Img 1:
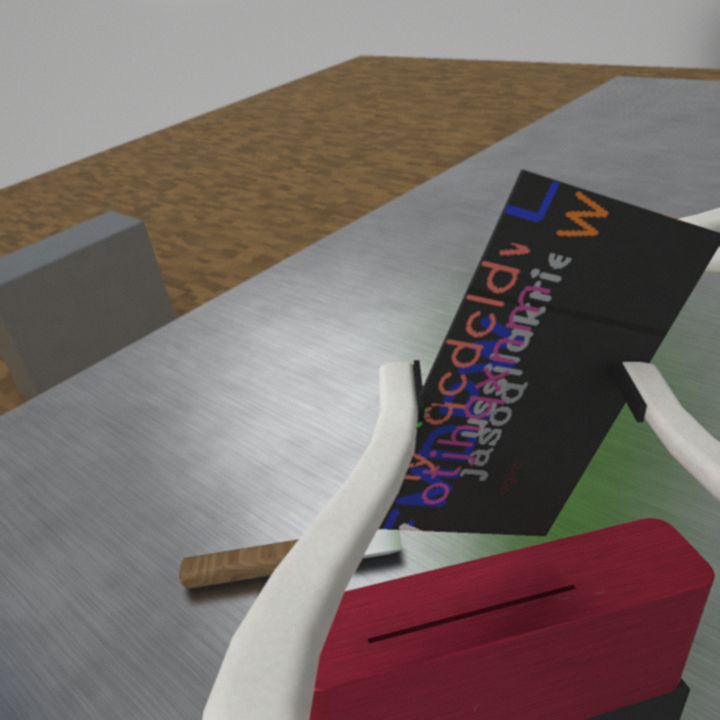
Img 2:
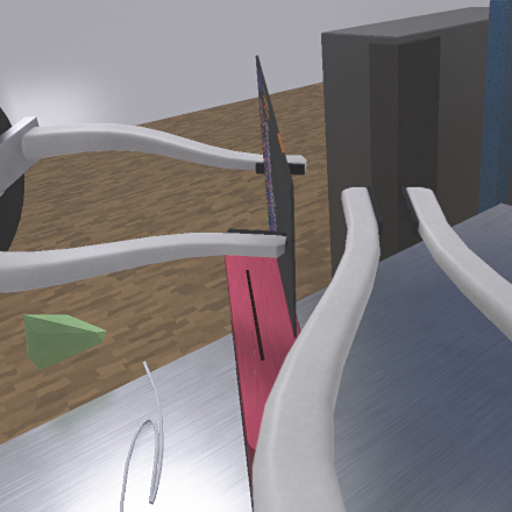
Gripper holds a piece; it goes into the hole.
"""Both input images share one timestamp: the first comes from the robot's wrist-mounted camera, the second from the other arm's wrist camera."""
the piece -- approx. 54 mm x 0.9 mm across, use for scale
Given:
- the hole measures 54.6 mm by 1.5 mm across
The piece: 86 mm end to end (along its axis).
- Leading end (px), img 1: (458, 532)
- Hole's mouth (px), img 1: (475, 612)
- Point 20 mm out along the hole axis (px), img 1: (482, 552)
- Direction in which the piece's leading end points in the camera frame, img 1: [-0.34, 0.84, 0.42]
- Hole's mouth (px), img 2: (254, 310)
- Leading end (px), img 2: (281, 275)
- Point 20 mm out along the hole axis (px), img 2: (250, 270)
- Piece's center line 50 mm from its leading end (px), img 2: (276, 194)
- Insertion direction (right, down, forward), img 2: [0.06, 0.87, 0.49]
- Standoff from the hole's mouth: 16 mm
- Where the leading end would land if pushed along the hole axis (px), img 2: (283, 306)
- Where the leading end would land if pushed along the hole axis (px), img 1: (454, 577)
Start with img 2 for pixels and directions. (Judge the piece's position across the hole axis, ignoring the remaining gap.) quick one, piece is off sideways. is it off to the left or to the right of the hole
to the right
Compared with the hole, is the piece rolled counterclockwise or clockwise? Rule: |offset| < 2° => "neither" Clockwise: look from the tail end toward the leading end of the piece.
neither
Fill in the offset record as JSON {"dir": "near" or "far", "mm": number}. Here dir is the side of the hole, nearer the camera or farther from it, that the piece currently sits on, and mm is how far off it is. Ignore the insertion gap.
{"dir": "far", "mm": 1}
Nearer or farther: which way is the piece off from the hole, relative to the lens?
Farther
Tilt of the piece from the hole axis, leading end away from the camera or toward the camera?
Away
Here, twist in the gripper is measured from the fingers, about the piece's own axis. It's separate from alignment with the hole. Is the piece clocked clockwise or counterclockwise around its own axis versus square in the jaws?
Counterclockwise
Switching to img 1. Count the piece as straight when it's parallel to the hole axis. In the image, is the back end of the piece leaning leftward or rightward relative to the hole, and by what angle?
Rightward, 19°
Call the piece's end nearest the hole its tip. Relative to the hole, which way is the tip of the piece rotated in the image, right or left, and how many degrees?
Left, 19 degrees
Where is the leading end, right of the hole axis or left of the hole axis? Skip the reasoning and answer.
Left
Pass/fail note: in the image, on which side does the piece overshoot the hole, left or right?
Left
